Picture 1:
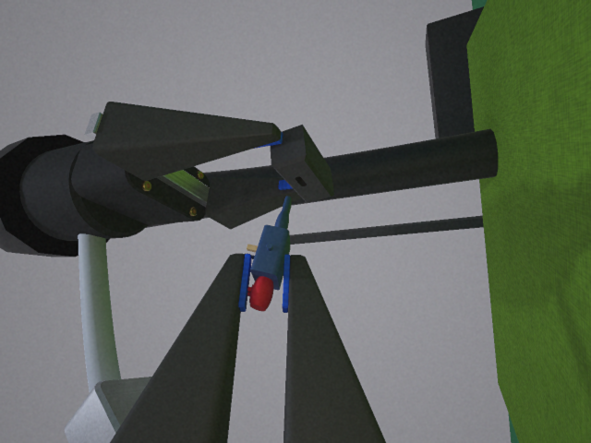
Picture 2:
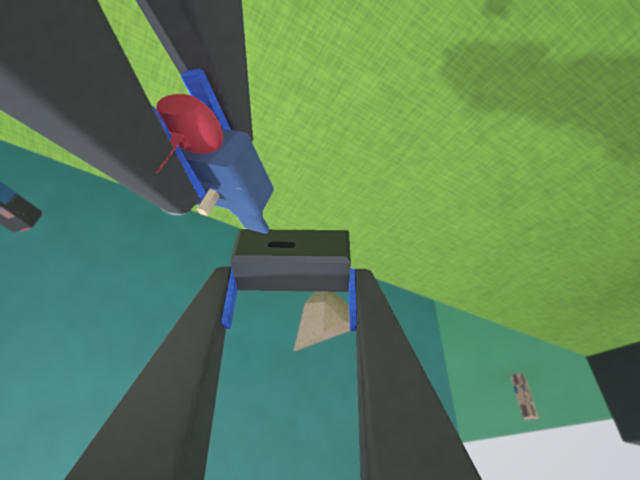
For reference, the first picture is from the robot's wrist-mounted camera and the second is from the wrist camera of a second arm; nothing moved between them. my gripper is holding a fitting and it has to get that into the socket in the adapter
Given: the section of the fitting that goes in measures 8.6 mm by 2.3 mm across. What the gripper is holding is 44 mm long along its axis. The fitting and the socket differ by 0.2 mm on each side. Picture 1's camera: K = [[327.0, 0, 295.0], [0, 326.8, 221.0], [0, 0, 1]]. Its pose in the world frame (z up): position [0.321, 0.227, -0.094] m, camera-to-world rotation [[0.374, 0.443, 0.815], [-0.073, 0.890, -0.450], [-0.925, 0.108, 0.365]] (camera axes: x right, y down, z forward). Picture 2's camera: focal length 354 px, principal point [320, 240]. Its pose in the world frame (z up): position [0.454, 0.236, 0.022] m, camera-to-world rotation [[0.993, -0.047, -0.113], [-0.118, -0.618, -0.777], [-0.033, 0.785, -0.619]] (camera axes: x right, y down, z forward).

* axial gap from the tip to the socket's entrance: 1.1 cm
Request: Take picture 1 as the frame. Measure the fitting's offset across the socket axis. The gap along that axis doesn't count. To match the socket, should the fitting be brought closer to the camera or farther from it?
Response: Farther
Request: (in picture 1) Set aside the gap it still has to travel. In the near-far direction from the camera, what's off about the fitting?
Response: It's too near the camera.
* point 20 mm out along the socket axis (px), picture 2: [276, 194]
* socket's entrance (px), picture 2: [281, 244]
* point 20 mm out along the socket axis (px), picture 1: [305, 224]
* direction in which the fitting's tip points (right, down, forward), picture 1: [0.23, -0.87, 0.44]
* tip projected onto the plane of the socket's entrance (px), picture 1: [286, 178]
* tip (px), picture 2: [257, 227]
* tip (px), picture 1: [288, 201]
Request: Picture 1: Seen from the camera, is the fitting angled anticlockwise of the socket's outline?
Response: No
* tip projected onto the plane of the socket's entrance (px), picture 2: [261, 253]
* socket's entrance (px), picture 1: [300, 181]
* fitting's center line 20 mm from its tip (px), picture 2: [229, 185]
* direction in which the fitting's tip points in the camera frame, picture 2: [0.18, 0.49, 0.85]
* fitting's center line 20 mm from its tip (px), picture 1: [275, 245]
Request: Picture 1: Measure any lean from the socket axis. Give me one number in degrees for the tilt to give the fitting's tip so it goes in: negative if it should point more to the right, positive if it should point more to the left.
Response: +18°
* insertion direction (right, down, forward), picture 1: [-0.08, -0.91, 0.40]
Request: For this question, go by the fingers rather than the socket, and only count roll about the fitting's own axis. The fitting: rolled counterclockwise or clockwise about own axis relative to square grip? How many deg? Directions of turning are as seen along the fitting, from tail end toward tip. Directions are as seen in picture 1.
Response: 1° counterclockwise
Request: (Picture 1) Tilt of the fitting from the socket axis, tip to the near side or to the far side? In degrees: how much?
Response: 4° to the far side
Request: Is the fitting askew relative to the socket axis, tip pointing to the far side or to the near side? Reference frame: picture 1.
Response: far side
